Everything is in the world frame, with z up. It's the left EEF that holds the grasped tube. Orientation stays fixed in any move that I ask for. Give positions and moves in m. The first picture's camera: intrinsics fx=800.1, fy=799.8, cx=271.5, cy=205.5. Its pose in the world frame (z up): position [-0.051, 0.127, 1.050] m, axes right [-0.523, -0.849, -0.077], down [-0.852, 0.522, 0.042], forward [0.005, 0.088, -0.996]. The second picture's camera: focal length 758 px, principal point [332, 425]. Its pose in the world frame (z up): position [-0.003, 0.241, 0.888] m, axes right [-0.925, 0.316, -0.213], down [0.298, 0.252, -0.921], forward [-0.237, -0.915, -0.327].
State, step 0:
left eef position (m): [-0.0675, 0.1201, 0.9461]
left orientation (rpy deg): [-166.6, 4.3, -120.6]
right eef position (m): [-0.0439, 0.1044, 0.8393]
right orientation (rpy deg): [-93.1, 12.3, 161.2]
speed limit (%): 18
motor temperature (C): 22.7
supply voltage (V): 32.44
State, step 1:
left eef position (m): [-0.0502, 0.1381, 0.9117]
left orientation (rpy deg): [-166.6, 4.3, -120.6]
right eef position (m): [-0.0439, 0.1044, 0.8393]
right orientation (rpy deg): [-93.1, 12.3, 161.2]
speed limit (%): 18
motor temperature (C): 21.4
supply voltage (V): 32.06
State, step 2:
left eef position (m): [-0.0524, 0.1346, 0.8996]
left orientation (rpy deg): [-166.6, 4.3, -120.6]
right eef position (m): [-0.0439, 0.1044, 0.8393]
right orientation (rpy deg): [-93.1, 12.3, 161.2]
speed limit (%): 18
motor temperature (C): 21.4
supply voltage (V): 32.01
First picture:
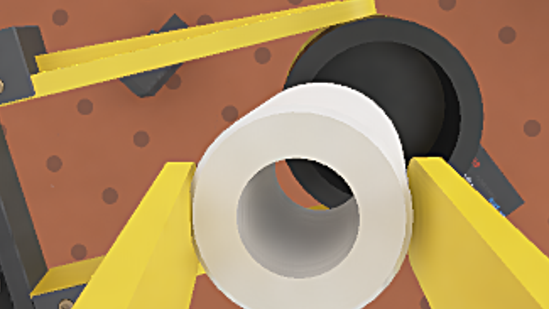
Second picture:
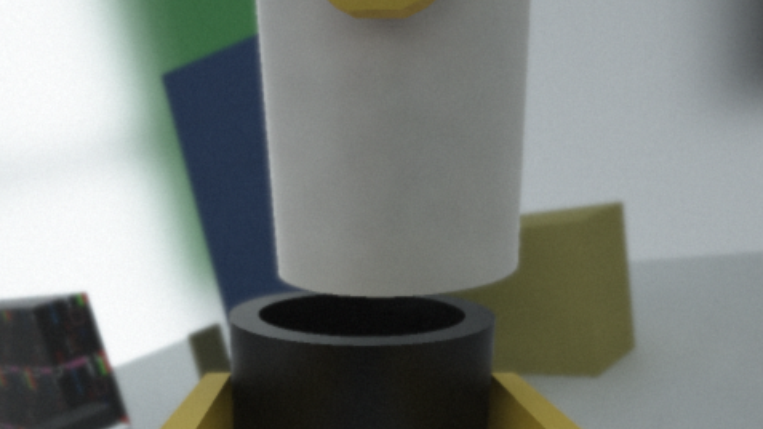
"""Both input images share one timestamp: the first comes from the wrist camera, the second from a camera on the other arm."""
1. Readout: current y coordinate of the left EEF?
0.1346
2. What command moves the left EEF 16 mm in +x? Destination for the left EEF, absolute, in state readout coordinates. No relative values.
[-0.0364, 0.1346, 0.8996]
